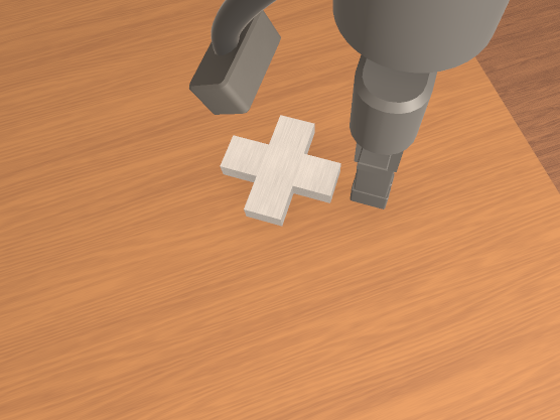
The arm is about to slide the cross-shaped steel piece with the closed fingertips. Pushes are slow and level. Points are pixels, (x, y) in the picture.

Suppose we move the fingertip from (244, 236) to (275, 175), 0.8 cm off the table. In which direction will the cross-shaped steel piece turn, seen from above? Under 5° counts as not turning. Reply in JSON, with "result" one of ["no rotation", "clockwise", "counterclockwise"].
{"result": "no rotation"}

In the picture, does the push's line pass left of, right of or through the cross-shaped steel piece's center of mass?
Through it

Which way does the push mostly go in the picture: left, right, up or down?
up
